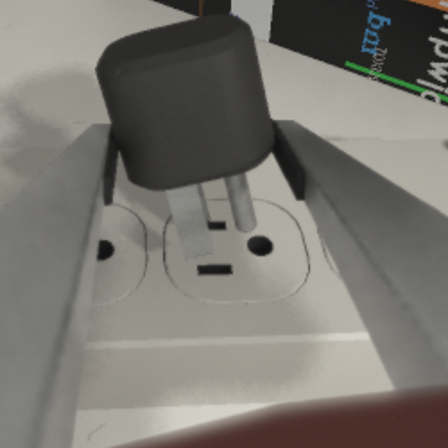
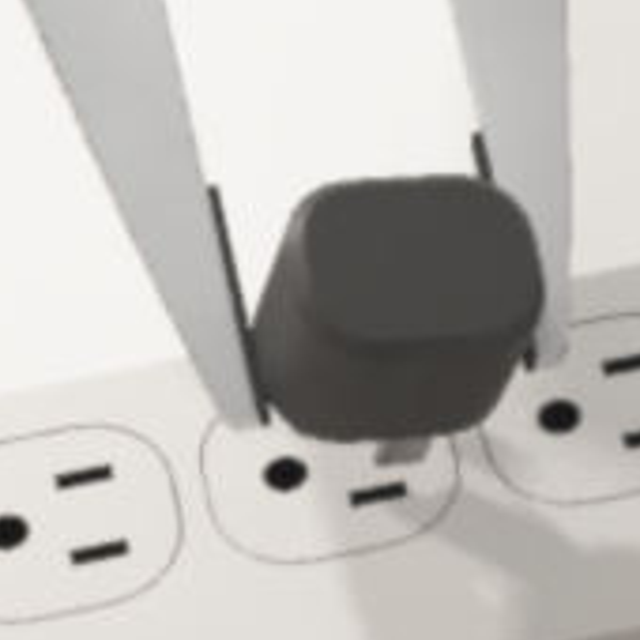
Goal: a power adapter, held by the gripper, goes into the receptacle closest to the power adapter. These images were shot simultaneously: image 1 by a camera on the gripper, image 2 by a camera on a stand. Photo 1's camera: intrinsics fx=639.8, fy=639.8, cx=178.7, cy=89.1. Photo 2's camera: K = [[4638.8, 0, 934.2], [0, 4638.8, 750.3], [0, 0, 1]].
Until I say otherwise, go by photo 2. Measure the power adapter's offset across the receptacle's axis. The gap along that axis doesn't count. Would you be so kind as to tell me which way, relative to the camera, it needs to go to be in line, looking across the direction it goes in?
Toward the camera

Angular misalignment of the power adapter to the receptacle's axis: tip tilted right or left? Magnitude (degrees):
left, 14°

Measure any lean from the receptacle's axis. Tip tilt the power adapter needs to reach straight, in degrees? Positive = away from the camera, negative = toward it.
-16°

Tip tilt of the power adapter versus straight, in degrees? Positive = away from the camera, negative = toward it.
+16°
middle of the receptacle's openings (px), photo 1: (234, 246)
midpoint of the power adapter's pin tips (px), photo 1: (221, 233)
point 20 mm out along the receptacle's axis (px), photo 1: (240, 183)
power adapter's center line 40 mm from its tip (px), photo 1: (177, 64)
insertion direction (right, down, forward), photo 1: [-0.01, 0.81, 0.59]
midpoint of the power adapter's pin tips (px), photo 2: (349, 419)
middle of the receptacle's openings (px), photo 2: (329, 464)
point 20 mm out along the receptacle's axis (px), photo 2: (311, 366)
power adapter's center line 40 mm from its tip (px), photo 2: (409, 281)
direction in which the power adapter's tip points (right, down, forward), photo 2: [-0.29, 0.36, 0.89]
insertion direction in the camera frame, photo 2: [0.01, 0.57, 0.82]
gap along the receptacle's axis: 6.3 mm
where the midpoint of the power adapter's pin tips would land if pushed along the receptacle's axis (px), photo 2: (354, 450)
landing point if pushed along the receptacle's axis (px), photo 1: (219, 252)

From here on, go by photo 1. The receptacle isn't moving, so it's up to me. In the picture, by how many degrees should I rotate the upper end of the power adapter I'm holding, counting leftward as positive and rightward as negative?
-16°
